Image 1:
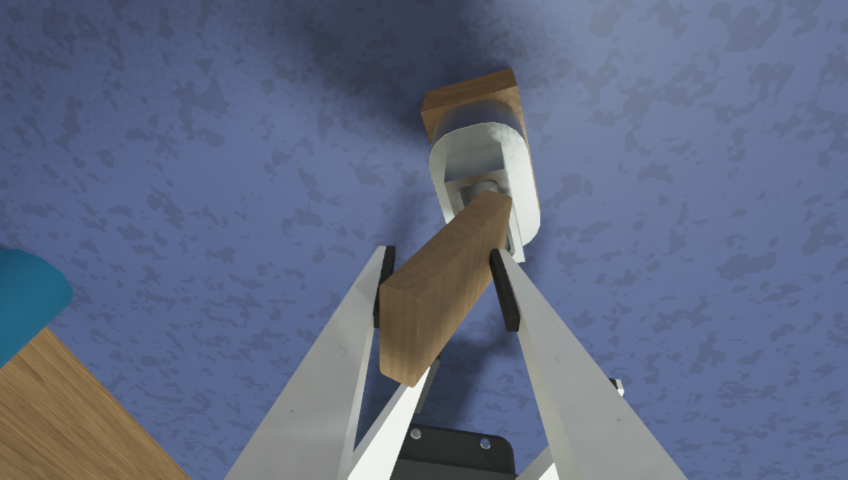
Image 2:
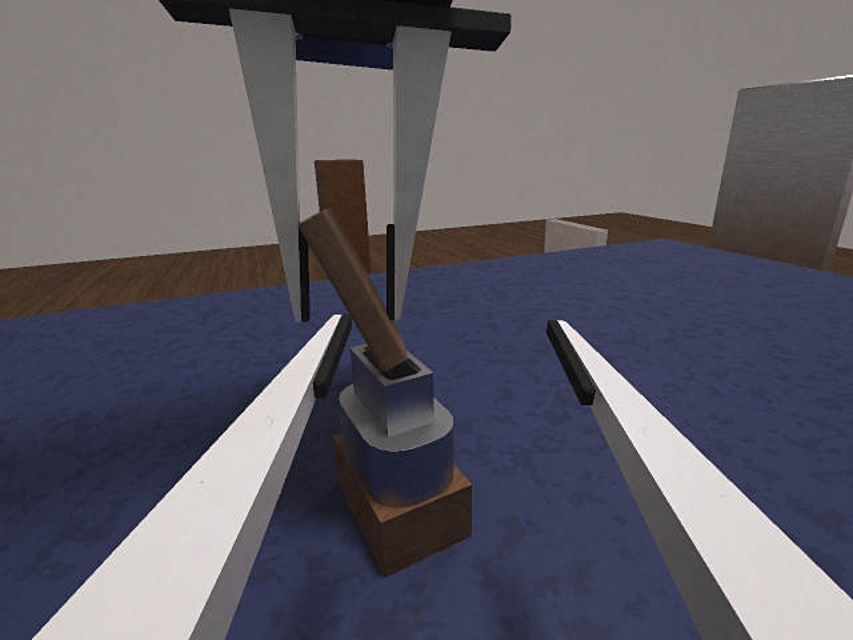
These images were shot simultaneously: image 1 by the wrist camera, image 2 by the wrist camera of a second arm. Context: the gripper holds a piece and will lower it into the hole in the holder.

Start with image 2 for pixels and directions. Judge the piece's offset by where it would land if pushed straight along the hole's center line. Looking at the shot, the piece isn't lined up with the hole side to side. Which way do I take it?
Left
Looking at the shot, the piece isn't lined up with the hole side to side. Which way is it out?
Right
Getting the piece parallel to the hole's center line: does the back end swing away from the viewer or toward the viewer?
toward
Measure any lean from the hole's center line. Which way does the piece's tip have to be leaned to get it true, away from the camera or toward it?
Away
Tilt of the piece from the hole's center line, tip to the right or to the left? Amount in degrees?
24 degrees right
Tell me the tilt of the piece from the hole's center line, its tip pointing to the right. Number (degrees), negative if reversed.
+24
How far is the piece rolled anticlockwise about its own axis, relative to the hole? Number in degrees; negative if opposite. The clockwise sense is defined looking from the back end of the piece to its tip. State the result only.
-19
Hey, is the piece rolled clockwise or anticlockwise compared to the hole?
clockwise
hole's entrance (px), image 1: [486, 224]
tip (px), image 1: [492, 230]
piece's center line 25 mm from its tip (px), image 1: [456, 272]
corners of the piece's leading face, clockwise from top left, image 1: [482, 188], [513, 196], [500, 270], [473, 261]
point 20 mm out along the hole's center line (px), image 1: [488, 265]
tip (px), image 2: [393, 352]
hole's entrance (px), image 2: [388, 359]
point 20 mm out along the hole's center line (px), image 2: [385, 306]
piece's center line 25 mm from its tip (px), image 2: [358, 291]
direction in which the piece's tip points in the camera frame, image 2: [0.44, 0.85, 0.31]
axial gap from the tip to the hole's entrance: 0.0028 m
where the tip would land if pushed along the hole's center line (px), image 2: [393, 359]
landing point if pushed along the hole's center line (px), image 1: [491, 225]
